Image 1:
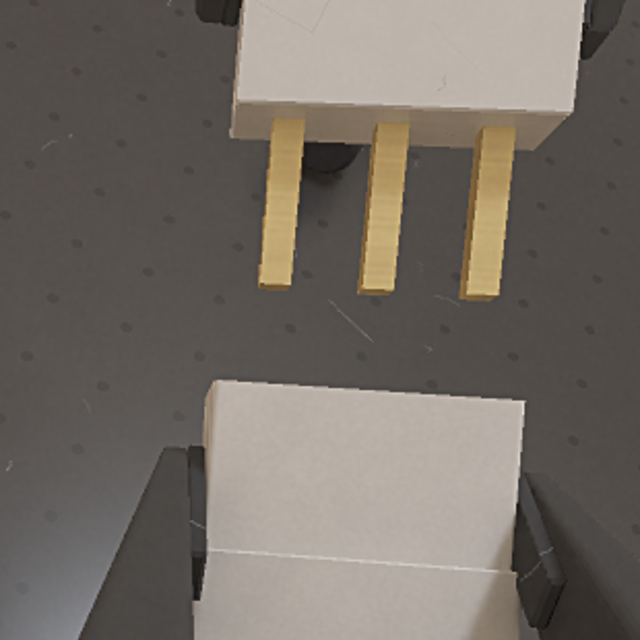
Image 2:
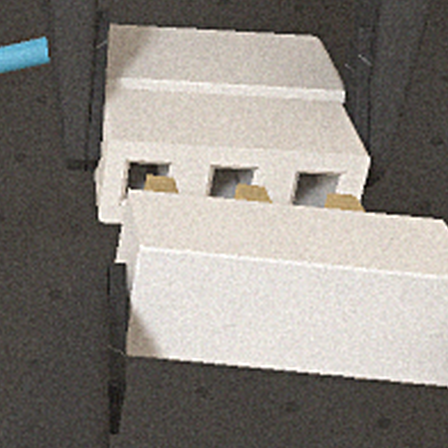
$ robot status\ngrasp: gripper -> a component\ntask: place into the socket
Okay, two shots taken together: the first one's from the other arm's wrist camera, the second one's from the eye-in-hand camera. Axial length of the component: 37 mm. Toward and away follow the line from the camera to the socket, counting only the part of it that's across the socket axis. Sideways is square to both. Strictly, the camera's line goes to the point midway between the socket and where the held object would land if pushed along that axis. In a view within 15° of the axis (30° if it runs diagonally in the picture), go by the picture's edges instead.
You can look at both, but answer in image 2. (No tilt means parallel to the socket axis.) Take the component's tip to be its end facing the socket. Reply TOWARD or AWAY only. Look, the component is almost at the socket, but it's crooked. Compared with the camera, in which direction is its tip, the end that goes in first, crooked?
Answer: AWAY
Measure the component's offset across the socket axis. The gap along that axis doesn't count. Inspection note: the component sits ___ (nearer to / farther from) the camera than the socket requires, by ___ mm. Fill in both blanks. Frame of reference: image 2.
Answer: Nearer to, 4 mm
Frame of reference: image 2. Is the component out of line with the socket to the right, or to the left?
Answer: right
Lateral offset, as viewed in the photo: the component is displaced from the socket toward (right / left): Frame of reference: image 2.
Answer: Right
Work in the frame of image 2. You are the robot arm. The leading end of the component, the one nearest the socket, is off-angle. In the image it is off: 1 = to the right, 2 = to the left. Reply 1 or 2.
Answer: 2
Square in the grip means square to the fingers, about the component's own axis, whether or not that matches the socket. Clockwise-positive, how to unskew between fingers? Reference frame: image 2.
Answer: -1.9°
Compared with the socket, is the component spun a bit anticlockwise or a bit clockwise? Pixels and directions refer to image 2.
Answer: clockwise
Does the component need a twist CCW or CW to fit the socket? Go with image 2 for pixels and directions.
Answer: It needs a 2.2° twist CCW.
